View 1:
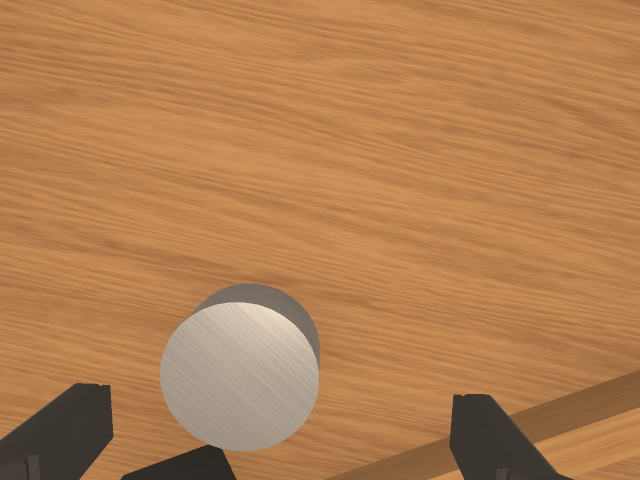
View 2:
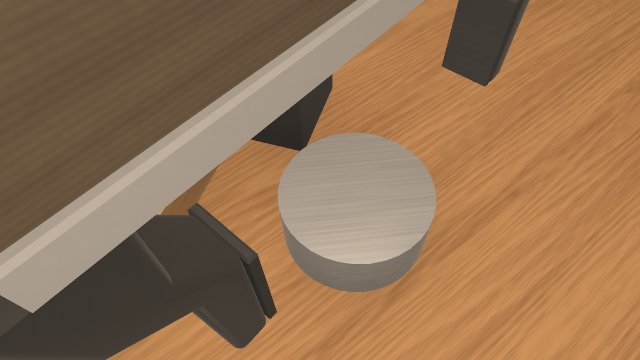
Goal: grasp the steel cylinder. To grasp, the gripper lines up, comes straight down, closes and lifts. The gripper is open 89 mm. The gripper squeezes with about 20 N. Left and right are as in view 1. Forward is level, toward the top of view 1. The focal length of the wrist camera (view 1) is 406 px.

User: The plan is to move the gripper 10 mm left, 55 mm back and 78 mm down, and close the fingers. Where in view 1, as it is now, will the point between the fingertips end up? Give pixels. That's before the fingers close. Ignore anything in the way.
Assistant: [279, 426]

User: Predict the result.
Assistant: A finger catches its edge, and pushes it aside.

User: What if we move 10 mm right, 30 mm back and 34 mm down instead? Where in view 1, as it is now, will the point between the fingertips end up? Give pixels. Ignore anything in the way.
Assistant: [319, 436]

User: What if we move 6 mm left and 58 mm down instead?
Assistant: [282, 331]

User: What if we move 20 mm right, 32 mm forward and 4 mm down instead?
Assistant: [358, 292]

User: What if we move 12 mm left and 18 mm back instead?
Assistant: [237, 477]

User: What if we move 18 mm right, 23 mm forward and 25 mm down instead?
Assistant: [345, 302]

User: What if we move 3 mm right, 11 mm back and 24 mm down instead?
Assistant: [299, 404]

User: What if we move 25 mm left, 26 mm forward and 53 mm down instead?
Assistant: [230, 270]
